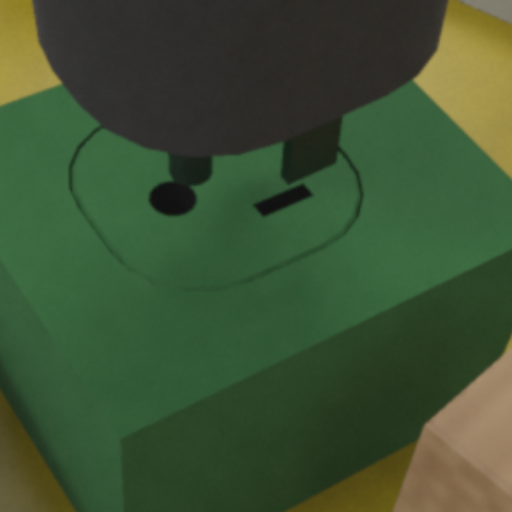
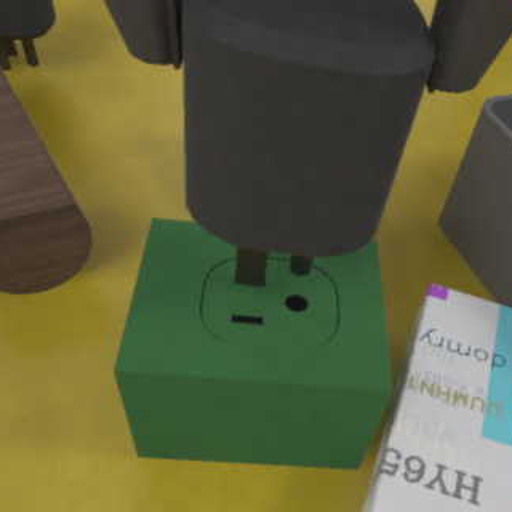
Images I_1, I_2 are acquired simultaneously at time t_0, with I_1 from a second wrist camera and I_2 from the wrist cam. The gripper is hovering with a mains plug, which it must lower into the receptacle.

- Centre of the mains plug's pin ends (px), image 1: x=237, y=152
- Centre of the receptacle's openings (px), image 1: x=216, y=180
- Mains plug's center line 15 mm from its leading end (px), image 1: x=241, y=42
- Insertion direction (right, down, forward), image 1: [-0.07, 0.54, 0.84]
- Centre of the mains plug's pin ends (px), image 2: x=273, y=267
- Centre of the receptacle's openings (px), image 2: x=271, y=301
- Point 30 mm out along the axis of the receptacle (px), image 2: x=282, y=188
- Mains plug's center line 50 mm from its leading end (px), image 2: x=312, y=16
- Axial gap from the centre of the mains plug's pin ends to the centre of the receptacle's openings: 7 mm
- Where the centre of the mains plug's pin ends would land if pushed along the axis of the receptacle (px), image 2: x=271, y=290
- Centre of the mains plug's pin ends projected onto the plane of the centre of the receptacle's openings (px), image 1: x=233, y=199
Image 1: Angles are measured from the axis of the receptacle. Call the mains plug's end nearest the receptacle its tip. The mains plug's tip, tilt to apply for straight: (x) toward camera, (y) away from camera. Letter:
x
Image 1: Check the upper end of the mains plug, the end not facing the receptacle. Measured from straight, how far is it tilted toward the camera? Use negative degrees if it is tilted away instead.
2°
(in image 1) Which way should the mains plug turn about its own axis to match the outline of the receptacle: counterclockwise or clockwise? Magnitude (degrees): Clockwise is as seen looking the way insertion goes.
0 degrees
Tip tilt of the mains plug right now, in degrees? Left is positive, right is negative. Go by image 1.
-2°
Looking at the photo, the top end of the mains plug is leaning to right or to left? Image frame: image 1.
left
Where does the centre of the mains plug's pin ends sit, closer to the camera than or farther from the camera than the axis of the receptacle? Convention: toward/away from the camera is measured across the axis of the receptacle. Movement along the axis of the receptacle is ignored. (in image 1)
Closer
